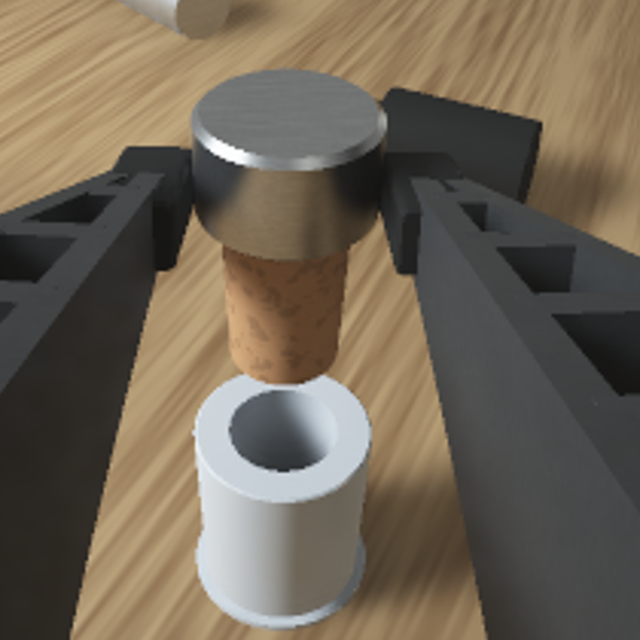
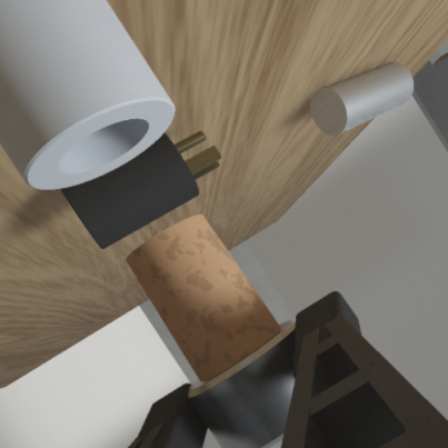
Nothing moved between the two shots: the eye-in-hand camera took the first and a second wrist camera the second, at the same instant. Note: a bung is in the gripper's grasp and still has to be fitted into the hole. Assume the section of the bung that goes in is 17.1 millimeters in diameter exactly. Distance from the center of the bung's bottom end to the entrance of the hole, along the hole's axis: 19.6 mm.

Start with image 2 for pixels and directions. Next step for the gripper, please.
It's lined up and straight, so guide it straight in.
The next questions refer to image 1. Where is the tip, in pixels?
x=284, y=346
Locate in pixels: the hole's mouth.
x=283, y=429
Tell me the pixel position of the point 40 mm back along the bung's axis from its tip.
x=288, y=110
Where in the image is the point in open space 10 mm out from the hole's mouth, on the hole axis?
x=284, y=388
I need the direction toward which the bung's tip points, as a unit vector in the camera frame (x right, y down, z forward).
[-0.03, 0.86, 0.50]
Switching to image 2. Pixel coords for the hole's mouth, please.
x=105, y=147
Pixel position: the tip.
x=165, y=237
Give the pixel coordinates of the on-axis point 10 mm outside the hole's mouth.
x=135, y=193
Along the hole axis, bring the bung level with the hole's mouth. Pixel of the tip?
x=105, y=146
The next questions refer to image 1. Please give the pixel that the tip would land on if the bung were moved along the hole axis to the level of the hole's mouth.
x=282, y=429
